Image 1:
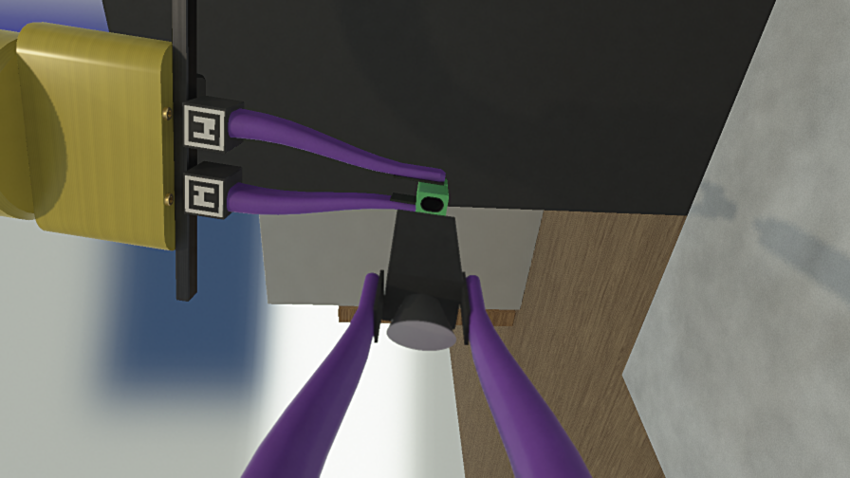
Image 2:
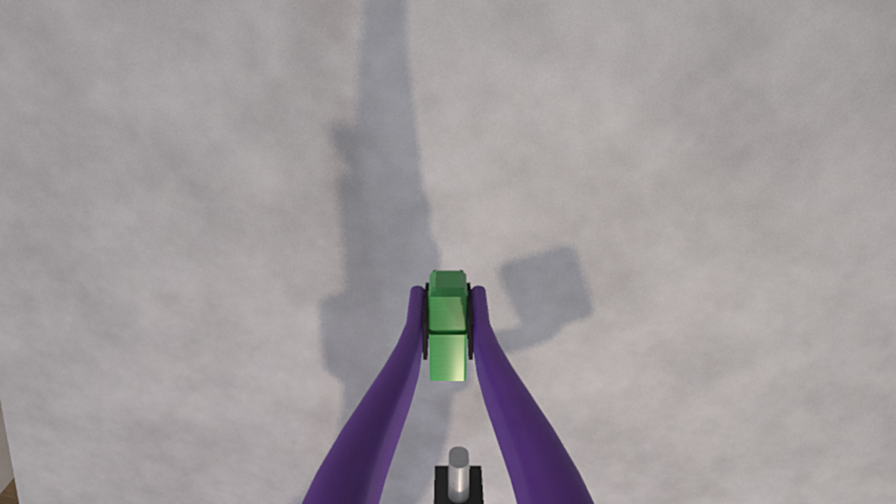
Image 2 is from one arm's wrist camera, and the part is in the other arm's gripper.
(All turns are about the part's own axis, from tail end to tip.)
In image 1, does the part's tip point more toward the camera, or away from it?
away
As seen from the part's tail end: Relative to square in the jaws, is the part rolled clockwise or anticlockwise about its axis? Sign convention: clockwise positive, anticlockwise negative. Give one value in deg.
7
